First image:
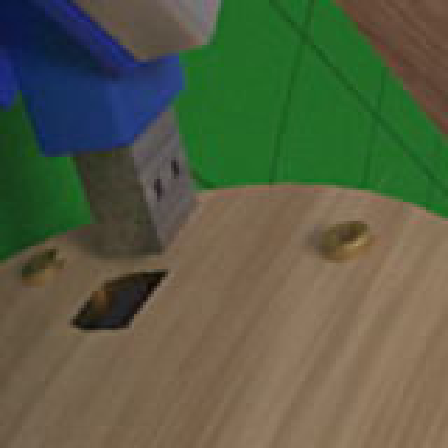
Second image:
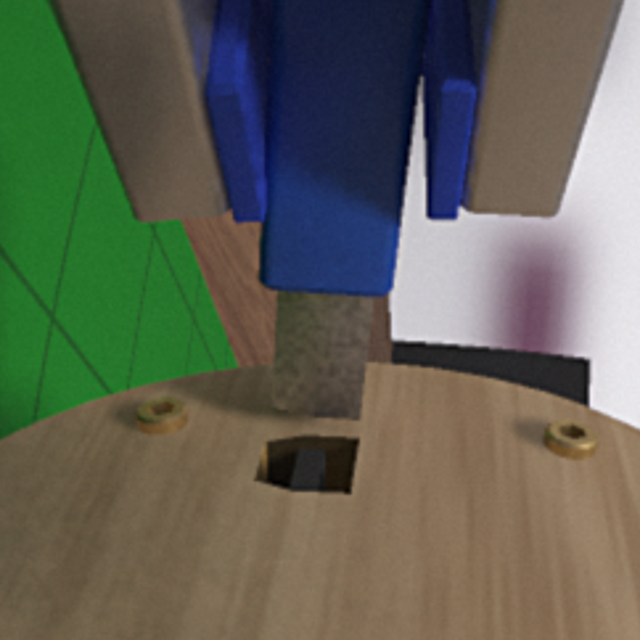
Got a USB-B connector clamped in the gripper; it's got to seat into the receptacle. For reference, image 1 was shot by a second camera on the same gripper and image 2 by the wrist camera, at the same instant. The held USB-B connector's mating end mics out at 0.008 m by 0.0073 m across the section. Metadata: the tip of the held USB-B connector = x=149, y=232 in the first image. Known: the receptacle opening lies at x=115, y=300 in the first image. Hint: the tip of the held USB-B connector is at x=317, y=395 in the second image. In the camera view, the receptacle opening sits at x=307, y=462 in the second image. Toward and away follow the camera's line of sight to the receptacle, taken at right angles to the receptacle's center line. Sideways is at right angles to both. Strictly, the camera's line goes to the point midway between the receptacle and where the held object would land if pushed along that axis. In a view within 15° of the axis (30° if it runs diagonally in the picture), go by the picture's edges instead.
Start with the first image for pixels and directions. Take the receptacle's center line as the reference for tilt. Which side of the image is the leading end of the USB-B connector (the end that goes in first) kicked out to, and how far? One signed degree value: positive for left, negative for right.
3°
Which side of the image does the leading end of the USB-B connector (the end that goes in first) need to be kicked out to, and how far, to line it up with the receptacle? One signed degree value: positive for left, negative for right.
-3°
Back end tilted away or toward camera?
toward
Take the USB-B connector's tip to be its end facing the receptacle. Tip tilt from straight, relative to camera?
3° away from the camera.
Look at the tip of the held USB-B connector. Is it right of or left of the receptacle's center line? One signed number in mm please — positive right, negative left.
+5.3
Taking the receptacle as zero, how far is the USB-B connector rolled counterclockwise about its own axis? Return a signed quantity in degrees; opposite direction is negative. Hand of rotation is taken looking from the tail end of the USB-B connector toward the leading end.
+4
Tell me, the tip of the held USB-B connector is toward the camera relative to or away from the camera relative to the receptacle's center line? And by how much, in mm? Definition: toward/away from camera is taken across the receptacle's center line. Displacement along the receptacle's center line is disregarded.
away, 5.8 mm
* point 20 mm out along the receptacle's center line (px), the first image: x=34, y=106
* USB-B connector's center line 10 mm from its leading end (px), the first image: x=120, y=140
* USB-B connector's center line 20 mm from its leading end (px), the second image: x=335, y=174
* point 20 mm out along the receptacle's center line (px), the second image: x=304, y=227
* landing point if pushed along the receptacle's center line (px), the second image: x=317, y=413
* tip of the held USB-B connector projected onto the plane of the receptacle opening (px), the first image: x=156, y=249
